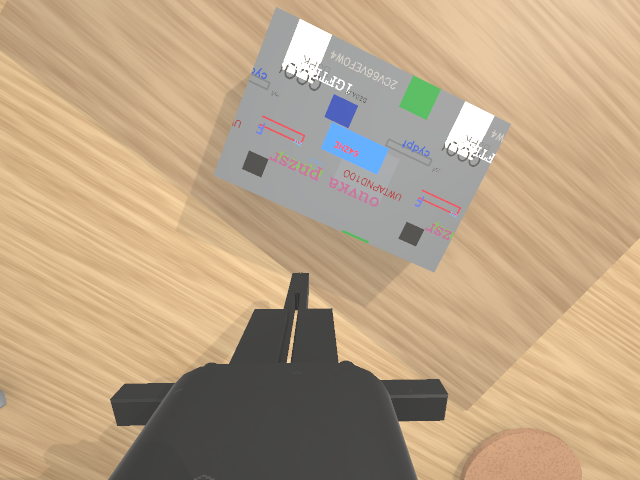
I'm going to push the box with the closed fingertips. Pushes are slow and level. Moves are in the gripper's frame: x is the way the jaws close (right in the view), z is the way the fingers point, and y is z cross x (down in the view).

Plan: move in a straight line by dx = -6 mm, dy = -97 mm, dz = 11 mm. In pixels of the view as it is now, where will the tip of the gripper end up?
[286, 105]

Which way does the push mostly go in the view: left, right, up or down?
up

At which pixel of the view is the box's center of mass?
[356, 155]

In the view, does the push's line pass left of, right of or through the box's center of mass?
Left of it

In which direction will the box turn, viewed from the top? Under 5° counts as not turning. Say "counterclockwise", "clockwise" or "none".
clockwise
